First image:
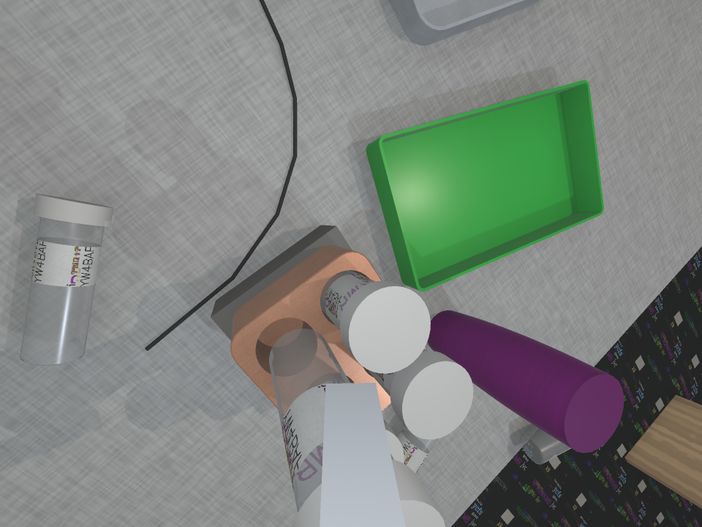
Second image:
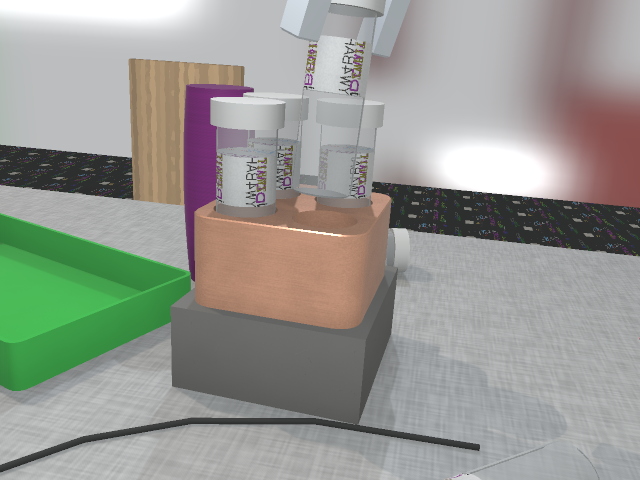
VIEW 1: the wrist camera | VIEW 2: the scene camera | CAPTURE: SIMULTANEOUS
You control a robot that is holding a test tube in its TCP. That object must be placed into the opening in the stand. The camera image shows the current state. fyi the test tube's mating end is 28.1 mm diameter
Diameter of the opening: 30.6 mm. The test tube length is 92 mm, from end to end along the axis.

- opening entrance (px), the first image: x=287, y=347
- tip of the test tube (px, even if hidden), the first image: x=299, y=355
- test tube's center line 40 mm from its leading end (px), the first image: x=320, y=410
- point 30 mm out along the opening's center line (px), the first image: x=297, y=374
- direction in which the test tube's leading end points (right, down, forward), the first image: [-0.33, -0.23, 0.92]
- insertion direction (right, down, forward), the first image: [-0.32, -0.13, 0.94]
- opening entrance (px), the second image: x=324, y=219
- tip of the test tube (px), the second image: x=320, y=192
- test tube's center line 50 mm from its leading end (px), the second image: x=335, y=82
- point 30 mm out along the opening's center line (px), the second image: x=328, y=154
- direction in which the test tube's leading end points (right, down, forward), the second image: [-0.13, 0.97, 0.22]
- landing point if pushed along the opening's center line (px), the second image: x=319, y=216
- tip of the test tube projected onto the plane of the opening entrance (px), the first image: x=295, y=346

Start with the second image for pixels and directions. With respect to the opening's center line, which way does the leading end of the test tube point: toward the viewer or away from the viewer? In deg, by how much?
toward, 5°

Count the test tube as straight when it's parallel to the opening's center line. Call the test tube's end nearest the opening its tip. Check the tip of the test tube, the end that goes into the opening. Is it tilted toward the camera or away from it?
Toward the camera

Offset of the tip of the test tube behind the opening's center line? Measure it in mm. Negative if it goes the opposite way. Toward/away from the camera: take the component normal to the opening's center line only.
+3.1

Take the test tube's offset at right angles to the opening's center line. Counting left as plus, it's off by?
2.7 mm

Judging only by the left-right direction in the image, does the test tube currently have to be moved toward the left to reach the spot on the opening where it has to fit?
No

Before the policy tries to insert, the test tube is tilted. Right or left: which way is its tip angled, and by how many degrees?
Left, 4 degrees

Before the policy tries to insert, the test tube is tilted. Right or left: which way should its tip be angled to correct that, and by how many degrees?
Right, 4 degrees
